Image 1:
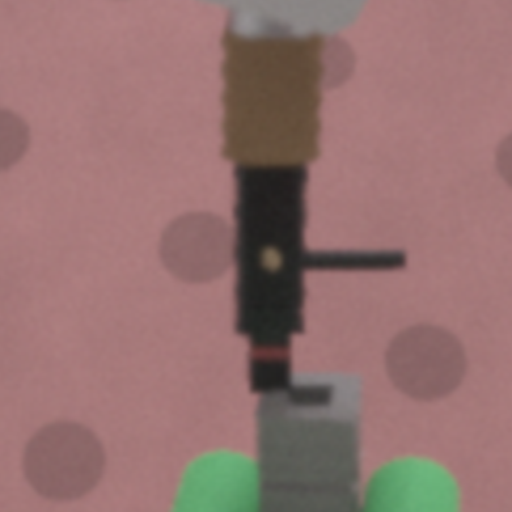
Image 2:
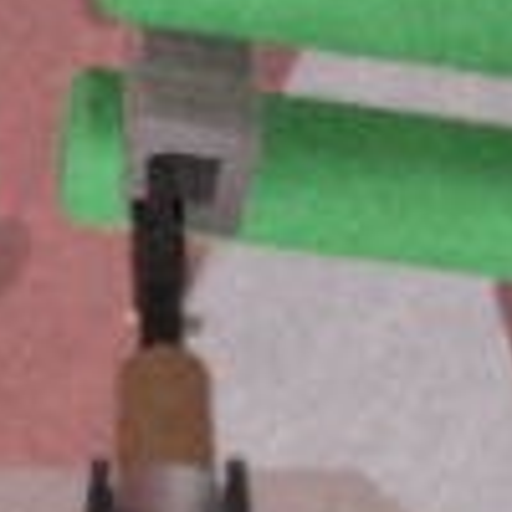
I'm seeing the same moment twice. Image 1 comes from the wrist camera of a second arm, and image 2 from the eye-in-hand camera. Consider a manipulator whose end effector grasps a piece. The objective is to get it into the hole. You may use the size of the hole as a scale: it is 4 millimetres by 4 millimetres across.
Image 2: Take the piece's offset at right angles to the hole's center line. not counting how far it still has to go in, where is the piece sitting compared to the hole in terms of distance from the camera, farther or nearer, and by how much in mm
farther, 3.4 mm
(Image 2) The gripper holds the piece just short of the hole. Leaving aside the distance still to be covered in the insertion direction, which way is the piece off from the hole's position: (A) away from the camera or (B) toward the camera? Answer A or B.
A
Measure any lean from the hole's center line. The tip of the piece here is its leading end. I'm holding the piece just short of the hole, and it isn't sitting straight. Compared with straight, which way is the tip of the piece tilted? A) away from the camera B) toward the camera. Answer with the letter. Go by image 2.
A
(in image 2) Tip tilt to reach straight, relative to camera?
2° toward the camera.
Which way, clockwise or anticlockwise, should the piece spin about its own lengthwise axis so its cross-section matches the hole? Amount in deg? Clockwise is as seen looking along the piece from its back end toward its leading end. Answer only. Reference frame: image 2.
11° clockwise
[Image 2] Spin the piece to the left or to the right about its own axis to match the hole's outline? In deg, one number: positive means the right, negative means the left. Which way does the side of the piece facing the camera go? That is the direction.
11
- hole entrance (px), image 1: [309, 394]
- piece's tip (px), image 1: [269, 382]
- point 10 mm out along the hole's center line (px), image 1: [307, 292]
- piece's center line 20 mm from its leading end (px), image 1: [270, 173]
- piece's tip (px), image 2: [157, 221]
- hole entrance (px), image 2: [189, 178]
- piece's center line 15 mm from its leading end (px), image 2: [161, 339]
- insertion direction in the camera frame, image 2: [0.01, -0.51, 0.86]
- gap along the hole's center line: 0.2 mm
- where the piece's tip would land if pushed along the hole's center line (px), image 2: [157, 219]
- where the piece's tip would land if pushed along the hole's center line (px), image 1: [269, 385]
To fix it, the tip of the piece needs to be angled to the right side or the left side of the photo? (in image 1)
It needs to be angled to the right side.
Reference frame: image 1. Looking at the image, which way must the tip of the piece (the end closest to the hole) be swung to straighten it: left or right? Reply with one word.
right
